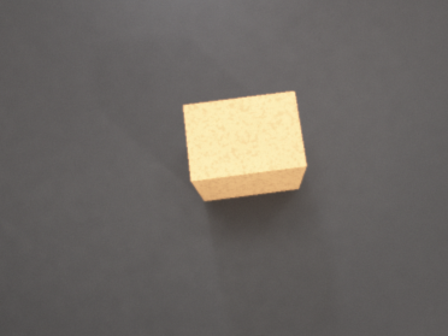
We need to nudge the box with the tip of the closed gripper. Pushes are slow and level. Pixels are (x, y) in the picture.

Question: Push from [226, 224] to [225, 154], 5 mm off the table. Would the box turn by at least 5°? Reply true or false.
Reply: true
